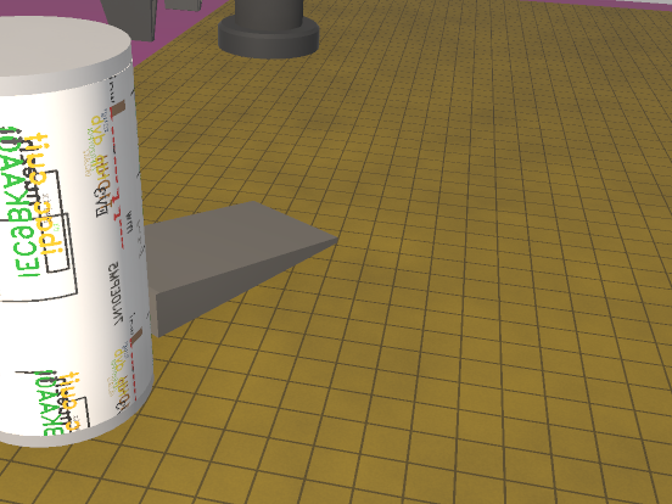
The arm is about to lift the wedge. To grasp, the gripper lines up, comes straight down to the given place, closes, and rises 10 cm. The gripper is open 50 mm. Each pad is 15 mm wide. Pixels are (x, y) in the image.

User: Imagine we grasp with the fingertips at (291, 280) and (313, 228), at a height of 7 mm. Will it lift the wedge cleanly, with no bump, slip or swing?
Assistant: No.
